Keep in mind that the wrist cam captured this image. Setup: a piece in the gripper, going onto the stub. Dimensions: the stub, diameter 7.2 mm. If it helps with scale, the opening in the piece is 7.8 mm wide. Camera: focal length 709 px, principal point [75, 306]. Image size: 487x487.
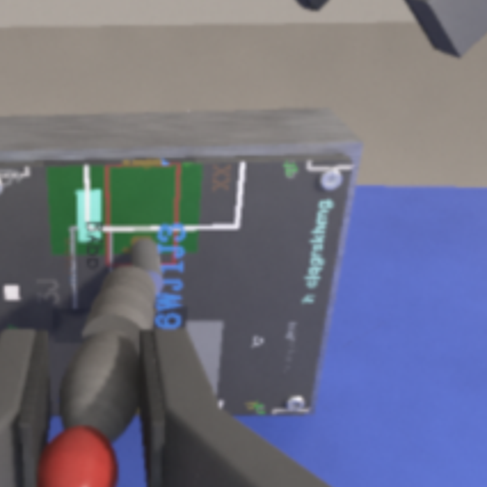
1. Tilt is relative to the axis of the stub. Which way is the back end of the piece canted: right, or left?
It's canted left.
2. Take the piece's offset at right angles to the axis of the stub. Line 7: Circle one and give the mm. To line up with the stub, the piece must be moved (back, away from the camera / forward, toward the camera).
Back, away from the camera, 1 mm
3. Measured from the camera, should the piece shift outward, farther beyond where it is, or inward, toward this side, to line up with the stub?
Outward
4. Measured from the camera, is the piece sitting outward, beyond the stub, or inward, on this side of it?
Inward
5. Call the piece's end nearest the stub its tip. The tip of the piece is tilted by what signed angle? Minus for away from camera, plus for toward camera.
-2°
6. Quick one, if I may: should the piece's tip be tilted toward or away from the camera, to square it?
Toward
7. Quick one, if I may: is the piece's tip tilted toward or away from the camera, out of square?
Away
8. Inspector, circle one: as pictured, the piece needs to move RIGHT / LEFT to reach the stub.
Right
